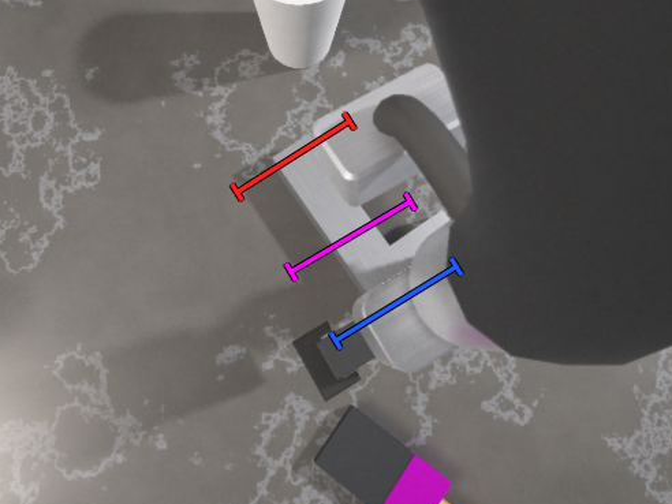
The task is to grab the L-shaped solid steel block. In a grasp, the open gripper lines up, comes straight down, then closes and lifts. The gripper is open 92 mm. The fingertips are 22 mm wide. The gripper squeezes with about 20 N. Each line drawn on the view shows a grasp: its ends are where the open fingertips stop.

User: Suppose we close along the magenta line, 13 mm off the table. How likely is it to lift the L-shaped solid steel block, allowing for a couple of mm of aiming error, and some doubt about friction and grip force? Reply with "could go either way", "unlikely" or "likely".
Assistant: likely
